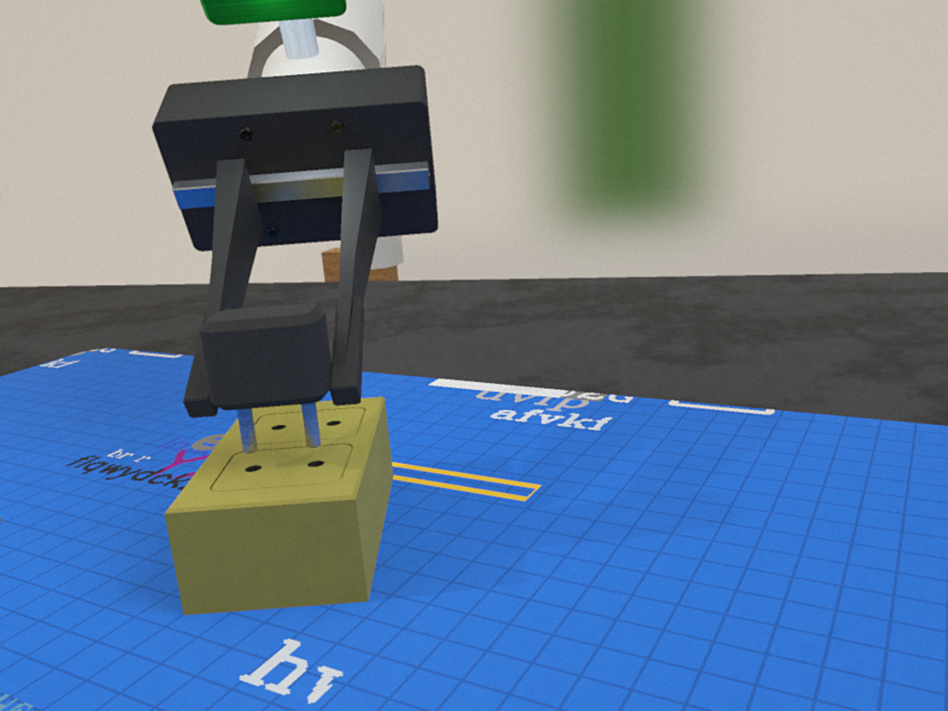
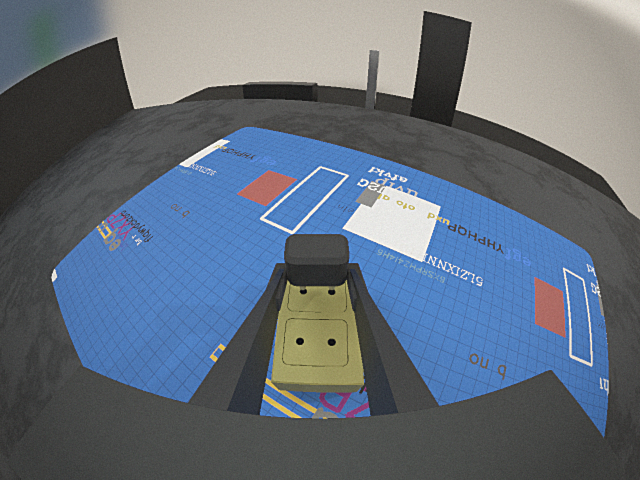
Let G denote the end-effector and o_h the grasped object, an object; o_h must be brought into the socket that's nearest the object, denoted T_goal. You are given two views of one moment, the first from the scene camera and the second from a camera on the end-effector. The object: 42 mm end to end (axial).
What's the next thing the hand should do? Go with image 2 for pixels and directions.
It's lined up and straight, so push it straight in.
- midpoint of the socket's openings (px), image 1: (284, 466)
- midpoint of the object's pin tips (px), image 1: (282, 448)
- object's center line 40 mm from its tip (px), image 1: (263, 319)
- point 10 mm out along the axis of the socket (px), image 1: (280, 435)
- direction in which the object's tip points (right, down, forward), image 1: [0.08, 0.96, 0.26]
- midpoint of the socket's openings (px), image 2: (317, 291)
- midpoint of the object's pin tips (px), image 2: (317, 287)
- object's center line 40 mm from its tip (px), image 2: (316, 247)
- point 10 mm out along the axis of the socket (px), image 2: (317, 283)
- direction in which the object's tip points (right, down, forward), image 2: [0.00, 0.67, 0.74]
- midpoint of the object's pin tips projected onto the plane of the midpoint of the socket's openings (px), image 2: (317, 292)
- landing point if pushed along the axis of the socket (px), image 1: (285, 465)
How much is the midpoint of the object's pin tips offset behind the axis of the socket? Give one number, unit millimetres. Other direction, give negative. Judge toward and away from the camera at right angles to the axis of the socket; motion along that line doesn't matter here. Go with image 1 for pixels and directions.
0.2
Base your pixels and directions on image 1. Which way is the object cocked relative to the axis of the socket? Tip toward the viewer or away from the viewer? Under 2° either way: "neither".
neither
